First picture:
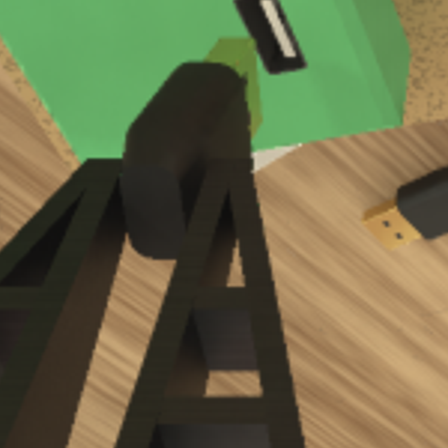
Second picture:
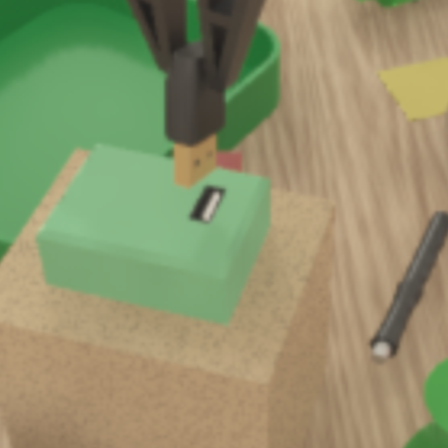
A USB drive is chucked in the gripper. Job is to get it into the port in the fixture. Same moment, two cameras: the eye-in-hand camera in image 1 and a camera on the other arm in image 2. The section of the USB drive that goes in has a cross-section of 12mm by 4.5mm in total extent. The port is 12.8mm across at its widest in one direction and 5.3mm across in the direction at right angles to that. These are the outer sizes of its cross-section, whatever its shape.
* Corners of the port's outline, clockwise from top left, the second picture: (206, 185), (225, 189), (209, 223), (188, 218)
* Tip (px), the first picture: (241, 79)
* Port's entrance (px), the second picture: (207, 203)
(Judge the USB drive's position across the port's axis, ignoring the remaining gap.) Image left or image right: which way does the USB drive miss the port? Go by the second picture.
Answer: Image left
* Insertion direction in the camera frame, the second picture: [-0.04, 0.70, 0.71]
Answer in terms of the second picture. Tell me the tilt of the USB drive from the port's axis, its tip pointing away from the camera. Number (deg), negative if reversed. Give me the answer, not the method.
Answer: -14
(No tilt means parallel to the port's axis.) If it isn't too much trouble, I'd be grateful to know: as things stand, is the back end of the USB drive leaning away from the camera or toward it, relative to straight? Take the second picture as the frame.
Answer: Away
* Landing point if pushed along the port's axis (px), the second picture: (197, 202)
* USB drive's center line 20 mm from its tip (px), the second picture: (196, 101)
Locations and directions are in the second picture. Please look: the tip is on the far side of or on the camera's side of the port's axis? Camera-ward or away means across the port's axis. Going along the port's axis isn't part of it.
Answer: Far side
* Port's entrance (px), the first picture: (271, 33)
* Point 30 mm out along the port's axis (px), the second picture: (201, 109)
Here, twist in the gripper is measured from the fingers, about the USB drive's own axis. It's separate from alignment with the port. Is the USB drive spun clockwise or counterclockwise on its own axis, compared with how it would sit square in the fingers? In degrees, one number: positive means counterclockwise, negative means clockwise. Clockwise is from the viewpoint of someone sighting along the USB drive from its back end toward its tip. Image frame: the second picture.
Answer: -1
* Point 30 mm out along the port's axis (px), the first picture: (230, 192)
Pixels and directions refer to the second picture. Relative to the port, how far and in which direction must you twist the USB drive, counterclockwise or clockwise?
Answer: Twist it 13° counterclockwise.
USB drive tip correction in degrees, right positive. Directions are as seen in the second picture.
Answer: 4
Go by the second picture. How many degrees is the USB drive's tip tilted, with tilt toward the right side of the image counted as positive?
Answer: -4°
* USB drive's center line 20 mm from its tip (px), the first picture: (192, 154)
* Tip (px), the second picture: (195, 177)
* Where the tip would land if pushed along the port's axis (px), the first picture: (253, 38)
